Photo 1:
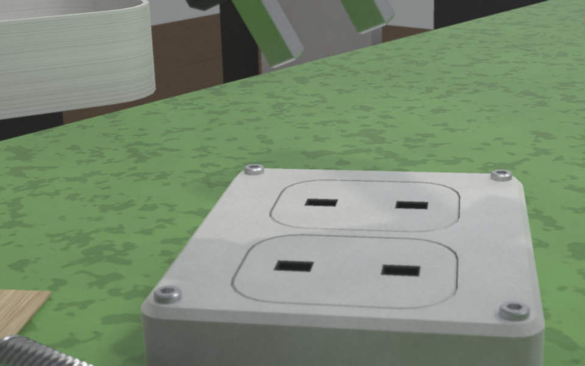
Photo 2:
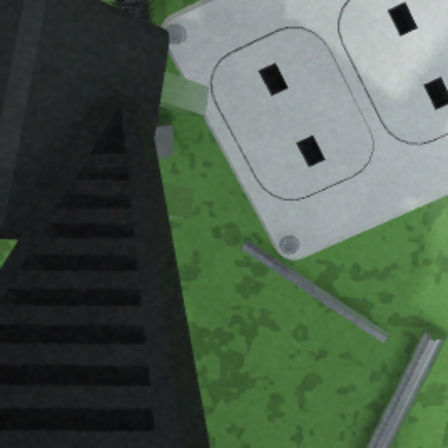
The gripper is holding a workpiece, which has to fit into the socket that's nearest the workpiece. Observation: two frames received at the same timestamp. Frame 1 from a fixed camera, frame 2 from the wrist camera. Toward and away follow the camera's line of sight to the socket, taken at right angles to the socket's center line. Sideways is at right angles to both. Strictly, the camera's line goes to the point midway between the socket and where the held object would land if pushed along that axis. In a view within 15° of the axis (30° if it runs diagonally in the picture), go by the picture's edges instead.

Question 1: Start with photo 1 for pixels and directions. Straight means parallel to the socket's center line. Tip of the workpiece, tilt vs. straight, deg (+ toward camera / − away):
-2.8°
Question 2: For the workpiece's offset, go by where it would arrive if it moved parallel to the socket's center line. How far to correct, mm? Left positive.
-2.3 mm
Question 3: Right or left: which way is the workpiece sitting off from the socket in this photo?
left
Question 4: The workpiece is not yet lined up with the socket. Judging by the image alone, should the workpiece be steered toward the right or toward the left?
Toward the right
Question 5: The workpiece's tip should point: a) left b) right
a
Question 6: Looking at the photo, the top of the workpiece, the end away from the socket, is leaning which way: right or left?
left
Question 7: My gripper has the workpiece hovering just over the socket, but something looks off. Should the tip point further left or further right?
Further left.
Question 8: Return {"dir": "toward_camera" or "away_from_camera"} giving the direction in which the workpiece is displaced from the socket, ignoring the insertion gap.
{"dir": "toward_camera"}
